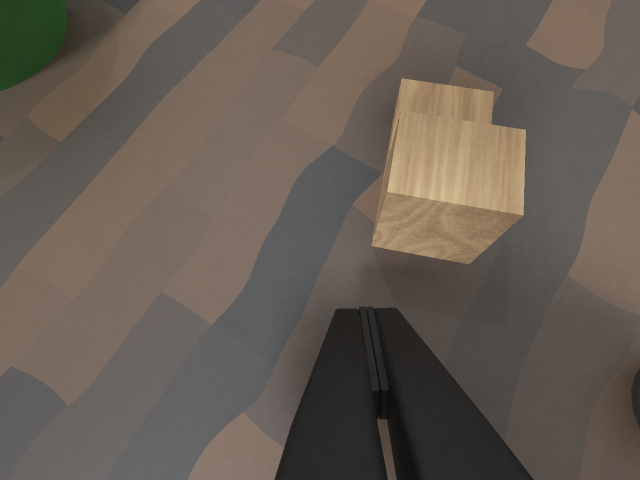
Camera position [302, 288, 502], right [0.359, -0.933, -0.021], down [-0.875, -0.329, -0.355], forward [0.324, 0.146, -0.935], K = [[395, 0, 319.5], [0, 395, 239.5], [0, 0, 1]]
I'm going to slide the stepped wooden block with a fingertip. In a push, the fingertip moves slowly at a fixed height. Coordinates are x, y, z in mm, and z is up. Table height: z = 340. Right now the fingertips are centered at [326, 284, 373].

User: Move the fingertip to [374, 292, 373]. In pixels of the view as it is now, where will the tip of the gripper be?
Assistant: [388, 189]

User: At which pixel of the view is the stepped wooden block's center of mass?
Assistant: [438, 174]

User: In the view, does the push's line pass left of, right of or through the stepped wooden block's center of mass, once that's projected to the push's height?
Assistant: Left of it

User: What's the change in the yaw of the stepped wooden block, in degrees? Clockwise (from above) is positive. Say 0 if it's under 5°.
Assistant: 9
